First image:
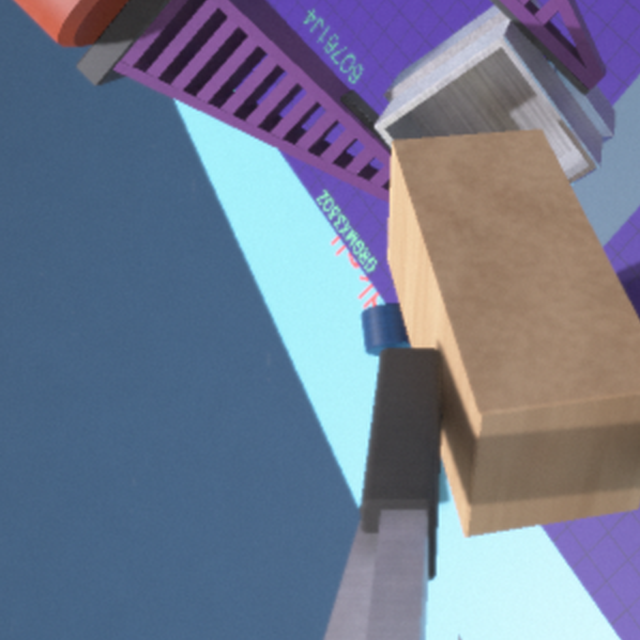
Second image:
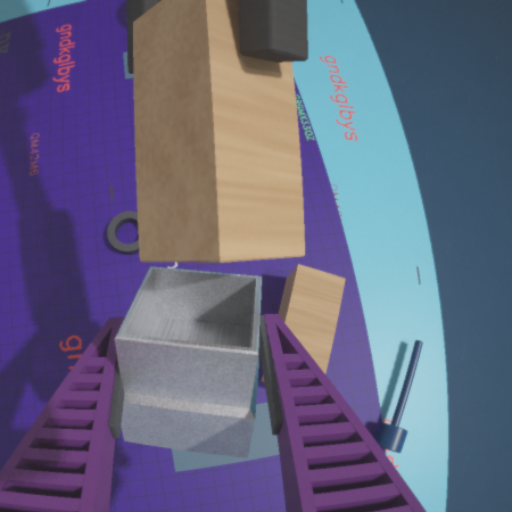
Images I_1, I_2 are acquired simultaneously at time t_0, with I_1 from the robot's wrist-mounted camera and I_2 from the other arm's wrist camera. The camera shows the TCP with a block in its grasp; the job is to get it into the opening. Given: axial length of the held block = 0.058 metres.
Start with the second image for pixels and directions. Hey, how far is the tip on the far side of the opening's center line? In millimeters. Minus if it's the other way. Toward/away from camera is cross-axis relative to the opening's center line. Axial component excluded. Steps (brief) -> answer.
The second image: tip at (222, 258), opening at (195, 303)
The first image: tip at (462, 194), opening at (486, 147)
Let g be the gap along the axis, d the offset away from the second image's camera, and s the offset to the right in the second image
s ≈ 5.3 mm
In the second image it looks 9.4 mm out along the axis: 0.82 g + 0.58 d - 0.02 s = 9.4
In the first image it looks -0.9 mm across the axis (right is positive): 0.89 d - 0.46 s = -0.9
Solving: g = 10.4 mm, d = 1.7 mm
So: +1.7

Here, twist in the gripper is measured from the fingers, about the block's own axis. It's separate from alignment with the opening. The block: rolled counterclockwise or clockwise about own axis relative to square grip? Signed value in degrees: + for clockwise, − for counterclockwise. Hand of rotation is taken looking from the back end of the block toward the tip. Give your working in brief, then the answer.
Across its tip, its midline runs from (174, 262) to (260, 256)
Square in the fingers, that would run from (178, 262) to (257, 256)
So it's rolled about 4° clockwise
So: +4

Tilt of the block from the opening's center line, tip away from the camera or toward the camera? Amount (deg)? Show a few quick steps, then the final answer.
If it were straight, the block would be seen about 61° from end-on
It's seen about 88° from end-on
Its back end leans 88 - 61 = 27° away from the camera, so its tip points toward the camera
So: Toward, 27°

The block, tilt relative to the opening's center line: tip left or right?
Right
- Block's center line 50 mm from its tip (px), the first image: (547, 419)
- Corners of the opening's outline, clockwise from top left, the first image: (384, 128), (501, 46), (589, 165), (471, 240)
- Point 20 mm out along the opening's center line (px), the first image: (470, 188)
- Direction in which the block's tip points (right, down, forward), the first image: [-0.24, -0.61, 0.75]
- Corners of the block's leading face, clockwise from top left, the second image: (139, 262), (223, 256), (305, 256), (220, 263)
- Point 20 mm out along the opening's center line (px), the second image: (196, 219)
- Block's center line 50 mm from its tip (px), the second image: (210, 40)
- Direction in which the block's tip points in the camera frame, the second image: [0.04, 0.99, 0.16]
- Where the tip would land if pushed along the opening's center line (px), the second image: (220, 299)
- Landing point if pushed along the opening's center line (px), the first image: (470, 172)

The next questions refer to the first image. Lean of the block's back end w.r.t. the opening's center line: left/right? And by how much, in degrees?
Right, 26°

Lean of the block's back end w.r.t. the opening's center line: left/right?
Right
